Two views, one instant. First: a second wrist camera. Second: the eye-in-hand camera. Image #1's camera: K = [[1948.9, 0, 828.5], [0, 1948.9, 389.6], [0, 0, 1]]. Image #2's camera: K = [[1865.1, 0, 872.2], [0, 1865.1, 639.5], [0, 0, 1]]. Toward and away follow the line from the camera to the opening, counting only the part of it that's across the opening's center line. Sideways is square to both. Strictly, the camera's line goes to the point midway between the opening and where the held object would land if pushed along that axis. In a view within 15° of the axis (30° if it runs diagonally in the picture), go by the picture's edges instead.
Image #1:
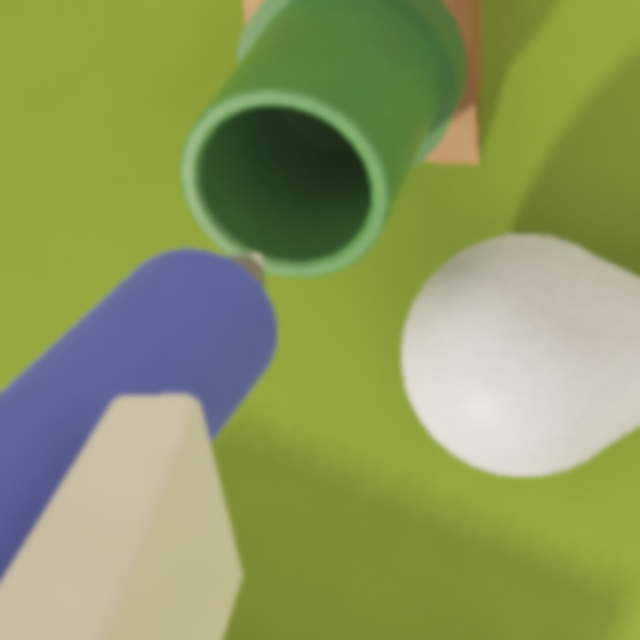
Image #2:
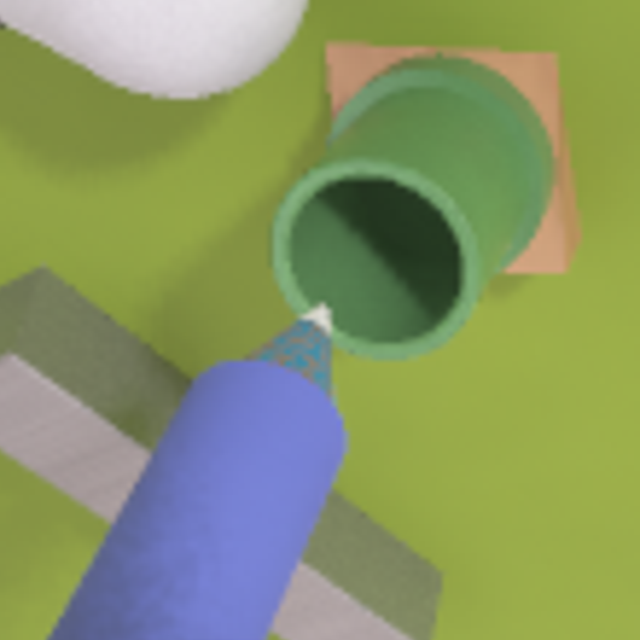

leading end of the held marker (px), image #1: (256,260)
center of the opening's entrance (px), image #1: (284,187)
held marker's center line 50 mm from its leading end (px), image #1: (82,450)
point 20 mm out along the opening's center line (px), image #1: (233,273)
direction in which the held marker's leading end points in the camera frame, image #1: [-0.01, -0.35, 0.94]
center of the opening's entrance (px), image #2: (374,263)
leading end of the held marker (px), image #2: (322,312)
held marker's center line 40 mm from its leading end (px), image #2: (198,562)
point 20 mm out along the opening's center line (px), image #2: (324,331)
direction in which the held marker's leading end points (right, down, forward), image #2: [0.03, -0.65, 0.76]
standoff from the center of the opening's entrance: 16.2 mm
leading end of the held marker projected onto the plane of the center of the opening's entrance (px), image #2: (362,258)
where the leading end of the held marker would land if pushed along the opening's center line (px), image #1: (296,191)
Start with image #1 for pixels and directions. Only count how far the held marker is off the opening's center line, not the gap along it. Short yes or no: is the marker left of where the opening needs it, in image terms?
No
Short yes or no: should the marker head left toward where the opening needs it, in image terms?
Yes
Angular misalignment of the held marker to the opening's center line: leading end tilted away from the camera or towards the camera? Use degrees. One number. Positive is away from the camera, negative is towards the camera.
9
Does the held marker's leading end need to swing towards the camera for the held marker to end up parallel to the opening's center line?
yes
